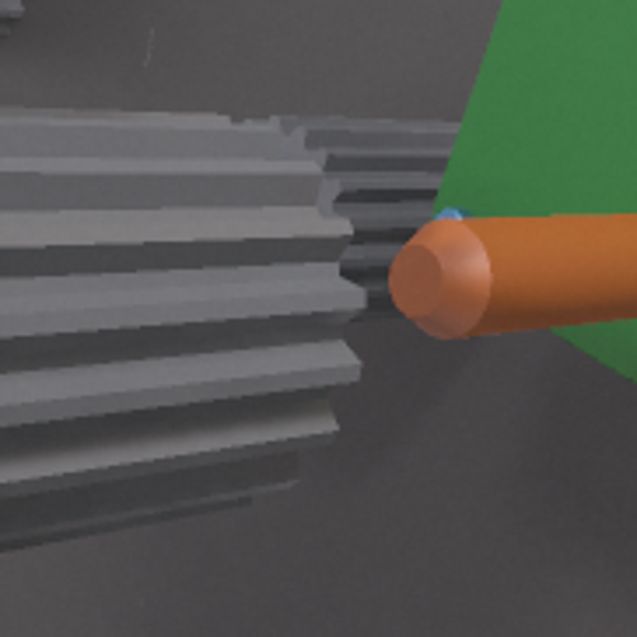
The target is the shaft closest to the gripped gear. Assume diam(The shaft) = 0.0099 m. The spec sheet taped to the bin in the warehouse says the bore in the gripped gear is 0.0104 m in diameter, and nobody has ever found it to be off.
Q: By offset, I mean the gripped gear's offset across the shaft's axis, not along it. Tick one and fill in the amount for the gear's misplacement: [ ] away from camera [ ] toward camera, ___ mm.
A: Toward camera, 0.8 mm
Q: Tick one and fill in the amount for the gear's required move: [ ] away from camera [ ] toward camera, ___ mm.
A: Away from camera, 0.8 mm
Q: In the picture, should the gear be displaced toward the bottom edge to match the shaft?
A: No
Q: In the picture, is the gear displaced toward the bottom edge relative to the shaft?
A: Yes
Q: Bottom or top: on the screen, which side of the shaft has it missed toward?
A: bottom
